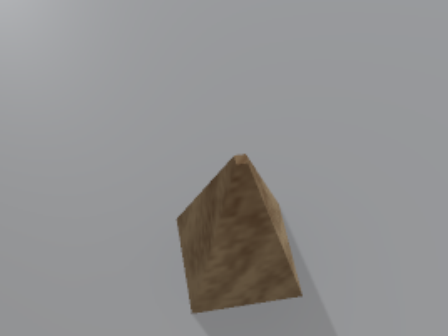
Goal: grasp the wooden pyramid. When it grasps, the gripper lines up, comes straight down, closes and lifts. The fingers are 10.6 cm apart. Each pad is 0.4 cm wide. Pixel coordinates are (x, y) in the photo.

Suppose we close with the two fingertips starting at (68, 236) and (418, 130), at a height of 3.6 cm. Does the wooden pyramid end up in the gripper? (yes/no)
yes
